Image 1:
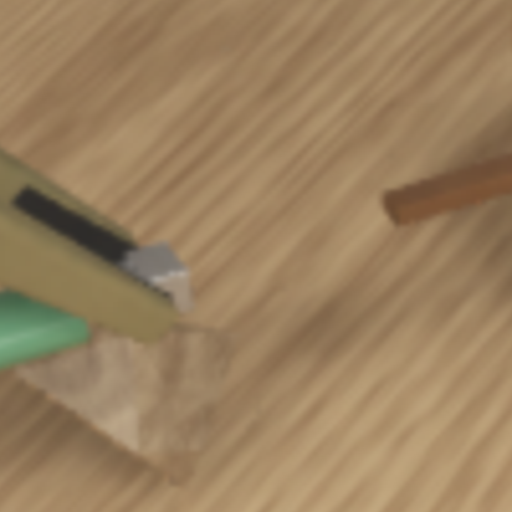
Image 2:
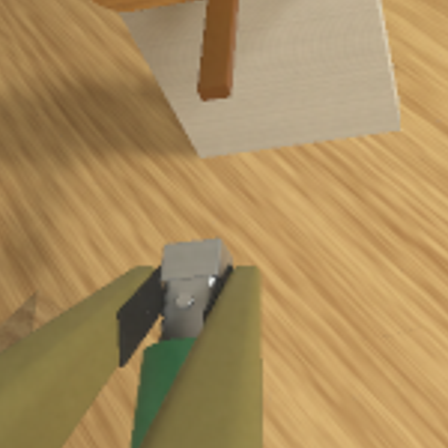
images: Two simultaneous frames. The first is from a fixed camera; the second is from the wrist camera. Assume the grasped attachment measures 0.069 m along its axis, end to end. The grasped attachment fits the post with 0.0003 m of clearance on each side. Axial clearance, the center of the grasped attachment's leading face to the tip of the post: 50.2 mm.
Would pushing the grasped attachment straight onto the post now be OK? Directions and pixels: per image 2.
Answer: Yes. It's lined up and straight, so push it straight on.
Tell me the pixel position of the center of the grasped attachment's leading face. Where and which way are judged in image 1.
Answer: (179, 274)
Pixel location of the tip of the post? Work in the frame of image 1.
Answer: (390, 210)
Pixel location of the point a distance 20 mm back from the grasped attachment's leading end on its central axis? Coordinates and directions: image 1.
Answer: (93, 301)
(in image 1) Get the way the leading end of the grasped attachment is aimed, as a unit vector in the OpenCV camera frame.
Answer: [0.91, -0.34, 0.24]
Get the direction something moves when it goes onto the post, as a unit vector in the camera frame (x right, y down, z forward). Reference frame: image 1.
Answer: [0.91, -0.33, 0.24]
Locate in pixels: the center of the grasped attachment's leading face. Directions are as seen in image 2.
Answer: (199, 251)
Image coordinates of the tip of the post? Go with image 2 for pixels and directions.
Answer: (214, 93)
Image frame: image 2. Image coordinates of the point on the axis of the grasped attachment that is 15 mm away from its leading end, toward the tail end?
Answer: (193, 309)
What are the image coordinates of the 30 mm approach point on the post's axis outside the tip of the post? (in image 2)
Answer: (205, 181)
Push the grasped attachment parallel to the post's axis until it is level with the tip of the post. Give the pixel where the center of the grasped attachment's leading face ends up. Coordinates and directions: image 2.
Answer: (214, 93)
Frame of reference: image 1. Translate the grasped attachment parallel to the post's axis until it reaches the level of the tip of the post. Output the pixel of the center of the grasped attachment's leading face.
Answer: (390, 210)
